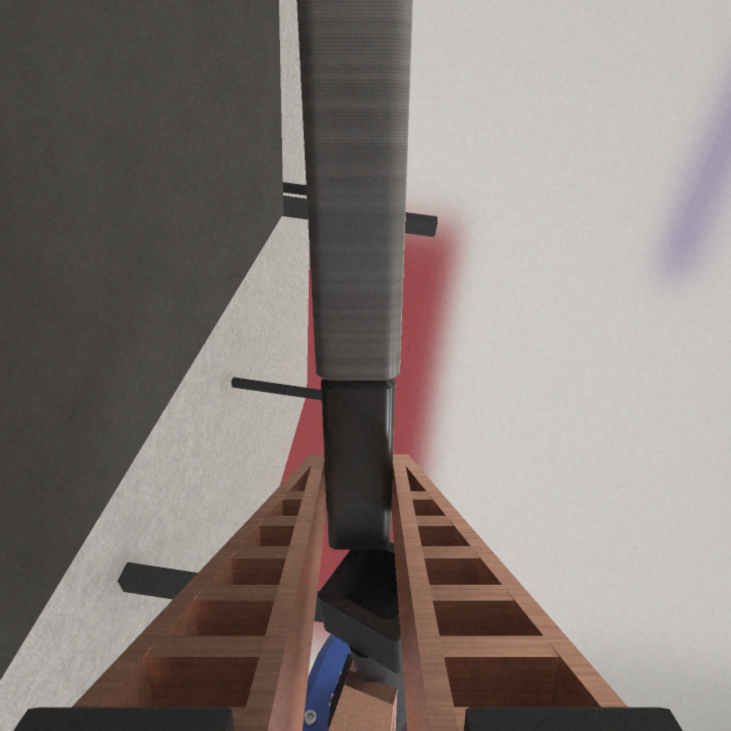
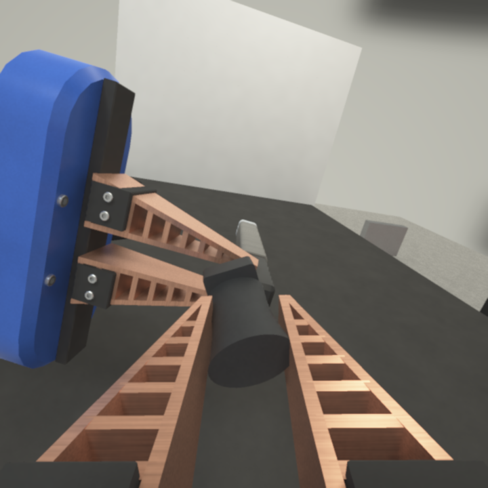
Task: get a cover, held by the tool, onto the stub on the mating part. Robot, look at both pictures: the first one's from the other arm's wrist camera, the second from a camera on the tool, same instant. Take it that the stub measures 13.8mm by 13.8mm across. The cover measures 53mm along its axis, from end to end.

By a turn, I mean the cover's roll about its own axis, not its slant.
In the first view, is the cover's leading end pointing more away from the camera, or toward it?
Toward

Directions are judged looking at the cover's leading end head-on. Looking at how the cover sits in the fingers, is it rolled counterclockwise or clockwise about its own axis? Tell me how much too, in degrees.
14 degrees clockwise

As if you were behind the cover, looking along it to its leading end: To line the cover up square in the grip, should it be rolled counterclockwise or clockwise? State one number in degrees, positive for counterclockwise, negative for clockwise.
-14

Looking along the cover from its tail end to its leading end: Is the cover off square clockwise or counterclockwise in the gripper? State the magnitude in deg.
14 degrees counterclockwise

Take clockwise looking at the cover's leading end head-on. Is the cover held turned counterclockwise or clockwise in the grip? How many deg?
14 degrees clockwise
